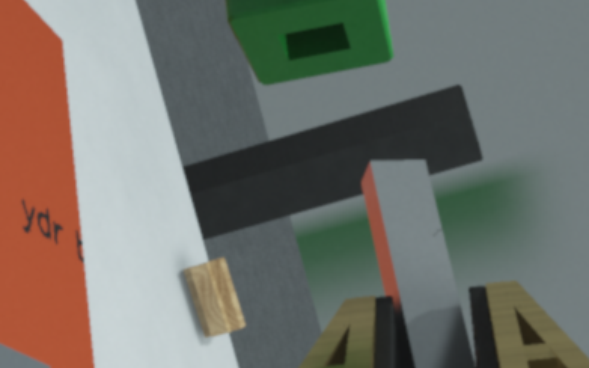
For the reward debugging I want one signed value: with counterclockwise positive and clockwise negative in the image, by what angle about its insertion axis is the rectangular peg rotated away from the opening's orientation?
-24°
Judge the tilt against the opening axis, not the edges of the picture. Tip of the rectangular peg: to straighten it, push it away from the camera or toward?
Toward
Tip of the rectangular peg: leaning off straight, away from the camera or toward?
Away
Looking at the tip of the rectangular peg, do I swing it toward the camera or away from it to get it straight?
Toward
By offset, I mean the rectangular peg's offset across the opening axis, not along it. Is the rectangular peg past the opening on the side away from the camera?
Yes
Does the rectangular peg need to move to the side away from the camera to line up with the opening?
No
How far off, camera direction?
4.9 mm too far from the camera.
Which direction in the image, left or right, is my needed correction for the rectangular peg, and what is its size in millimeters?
Left, 7.5 mm
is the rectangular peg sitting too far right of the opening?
yes
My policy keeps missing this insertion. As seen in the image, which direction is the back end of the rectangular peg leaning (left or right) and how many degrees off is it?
Right, 4 degrees
